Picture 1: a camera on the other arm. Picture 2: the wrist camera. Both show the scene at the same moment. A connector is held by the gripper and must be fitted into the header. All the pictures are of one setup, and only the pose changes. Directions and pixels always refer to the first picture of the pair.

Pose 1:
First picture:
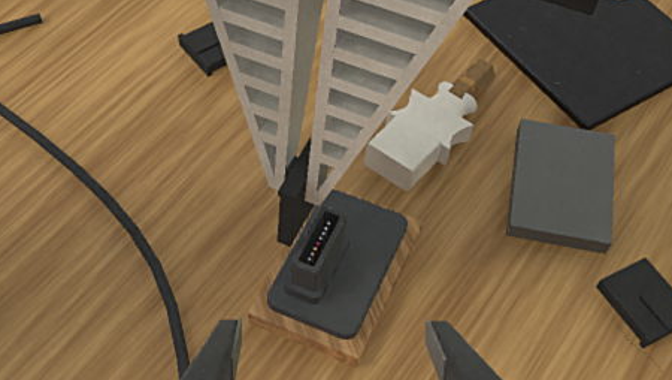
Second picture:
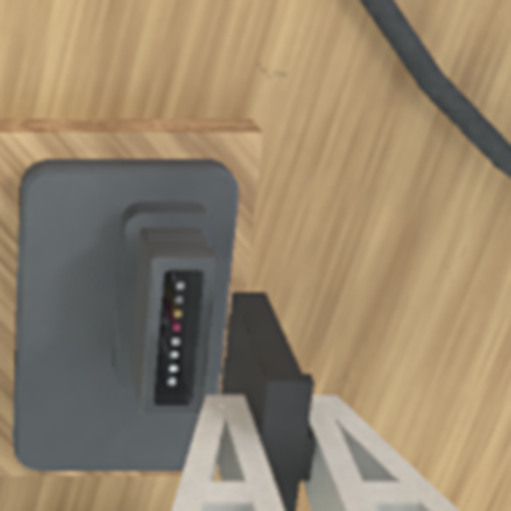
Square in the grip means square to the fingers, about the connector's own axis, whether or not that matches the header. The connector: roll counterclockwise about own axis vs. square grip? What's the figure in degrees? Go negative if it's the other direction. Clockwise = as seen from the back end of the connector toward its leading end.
0
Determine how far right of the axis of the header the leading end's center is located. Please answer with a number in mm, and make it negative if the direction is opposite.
-7
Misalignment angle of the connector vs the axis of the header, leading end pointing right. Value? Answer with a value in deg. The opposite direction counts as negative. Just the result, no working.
-2
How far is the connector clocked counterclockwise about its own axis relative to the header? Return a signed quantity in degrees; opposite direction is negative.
0
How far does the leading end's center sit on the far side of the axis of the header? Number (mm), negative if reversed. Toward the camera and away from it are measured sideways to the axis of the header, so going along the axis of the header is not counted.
5

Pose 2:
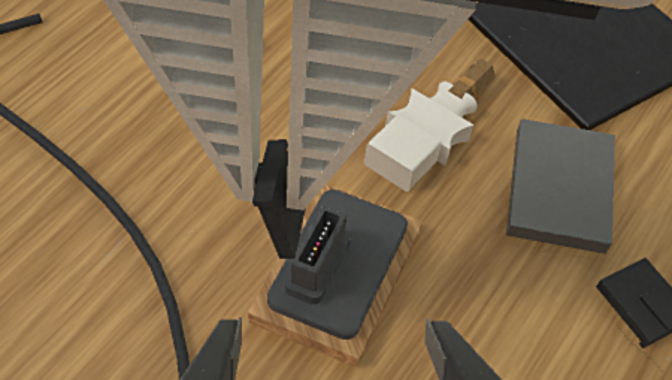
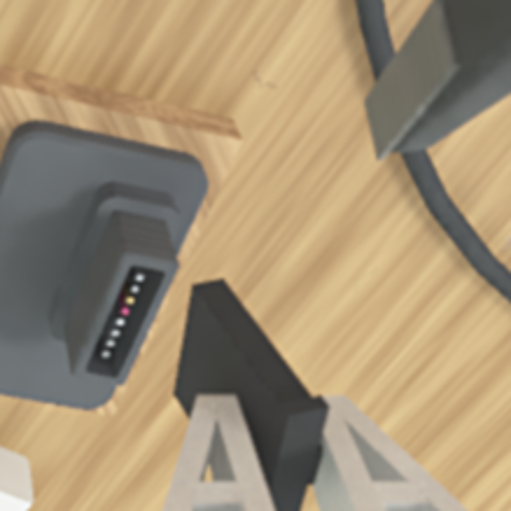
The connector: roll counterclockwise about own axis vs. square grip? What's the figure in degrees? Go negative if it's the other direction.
0
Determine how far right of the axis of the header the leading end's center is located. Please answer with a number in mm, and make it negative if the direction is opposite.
-7
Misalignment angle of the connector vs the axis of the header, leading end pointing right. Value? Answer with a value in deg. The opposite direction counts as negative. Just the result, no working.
15
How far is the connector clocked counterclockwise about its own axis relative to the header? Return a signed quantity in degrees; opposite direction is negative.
15
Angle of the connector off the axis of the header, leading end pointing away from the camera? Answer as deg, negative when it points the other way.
-4
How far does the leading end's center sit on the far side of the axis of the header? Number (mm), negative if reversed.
-8

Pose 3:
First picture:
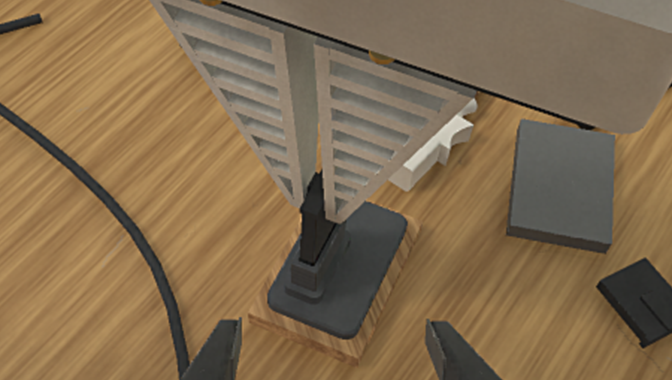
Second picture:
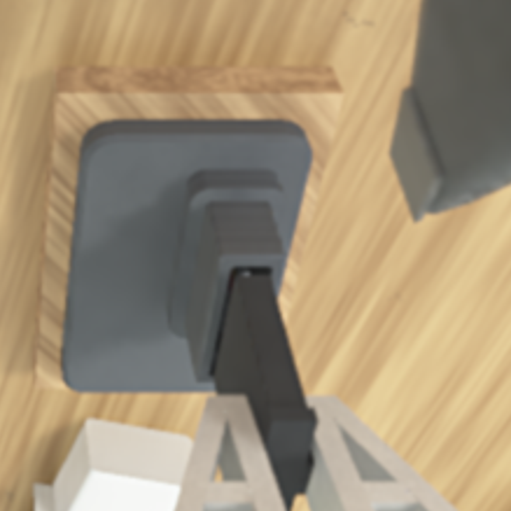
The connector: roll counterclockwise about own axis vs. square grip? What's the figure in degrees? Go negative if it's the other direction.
0
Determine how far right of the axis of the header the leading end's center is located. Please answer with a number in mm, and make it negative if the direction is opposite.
0
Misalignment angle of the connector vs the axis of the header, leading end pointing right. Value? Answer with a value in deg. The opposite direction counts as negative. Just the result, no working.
0
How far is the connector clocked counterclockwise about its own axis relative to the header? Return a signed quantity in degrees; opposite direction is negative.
0
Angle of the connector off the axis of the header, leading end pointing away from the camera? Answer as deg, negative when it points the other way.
0
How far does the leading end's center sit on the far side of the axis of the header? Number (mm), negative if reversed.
0
